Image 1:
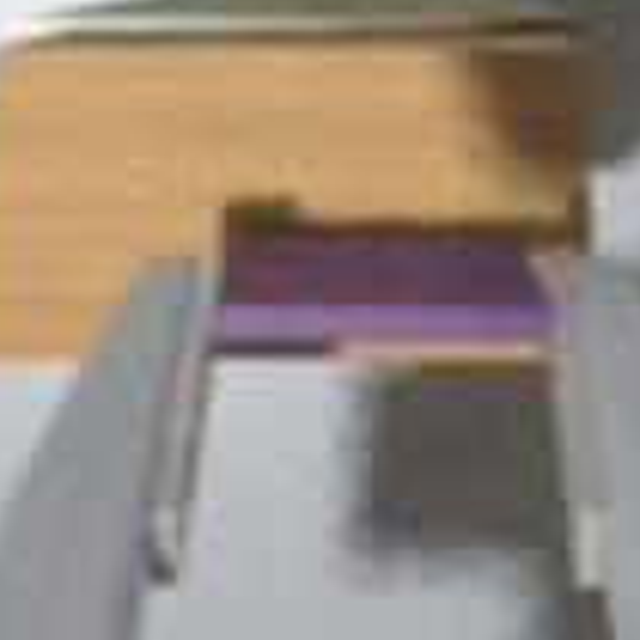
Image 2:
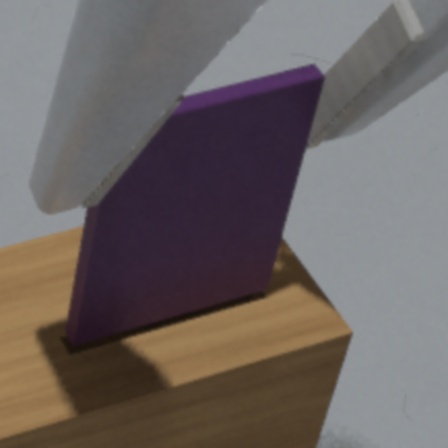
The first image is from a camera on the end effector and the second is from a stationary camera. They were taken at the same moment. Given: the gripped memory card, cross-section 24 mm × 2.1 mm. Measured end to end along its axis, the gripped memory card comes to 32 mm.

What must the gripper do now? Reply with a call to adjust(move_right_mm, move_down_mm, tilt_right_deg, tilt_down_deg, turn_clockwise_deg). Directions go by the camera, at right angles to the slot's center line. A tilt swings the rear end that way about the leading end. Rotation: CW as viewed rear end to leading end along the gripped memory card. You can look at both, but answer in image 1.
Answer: adjust(0.0, -0.2, 0, 0, 0)

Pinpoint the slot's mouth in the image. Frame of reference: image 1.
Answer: x=383, y=241

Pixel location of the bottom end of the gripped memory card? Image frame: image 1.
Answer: x=383, y=247

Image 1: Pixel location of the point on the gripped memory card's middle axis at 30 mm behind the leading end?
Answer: x=380, y=317

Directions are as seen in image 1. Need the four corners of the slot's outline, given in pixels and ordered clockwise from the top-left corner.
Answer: x=246, y=225, x=520, y=224, x=521, y=258, x=244, y=258

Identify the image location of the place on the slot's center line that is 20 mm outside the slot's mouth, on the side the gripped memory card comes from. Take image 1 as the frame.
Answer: x=382, y=284

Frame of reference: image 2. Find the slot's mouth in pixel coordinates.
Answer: x=164, y=317

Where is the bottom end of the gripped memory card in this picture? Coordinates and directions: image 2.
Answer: x=167, y=310

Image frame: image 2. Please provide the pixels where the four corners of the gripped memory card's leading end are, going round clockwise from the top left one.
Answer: x=64, y=332, x=257, y=276, x=267, y=290, x=73, y=346

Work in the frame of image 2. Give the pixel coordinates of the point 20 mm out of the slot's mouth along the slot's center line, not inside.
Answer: x=194, y=188

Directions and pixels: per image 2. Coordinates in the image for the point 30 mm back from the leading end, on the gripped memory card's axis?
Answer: x=213, y=109

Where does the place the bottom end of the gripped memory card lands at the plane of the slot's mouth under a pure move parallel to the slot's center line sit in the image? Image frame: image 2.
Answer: x=165, y=318

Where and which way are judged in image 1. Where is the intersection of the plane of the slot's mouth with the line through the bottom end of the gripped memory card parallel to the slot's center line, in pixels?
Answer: x=383, y=244
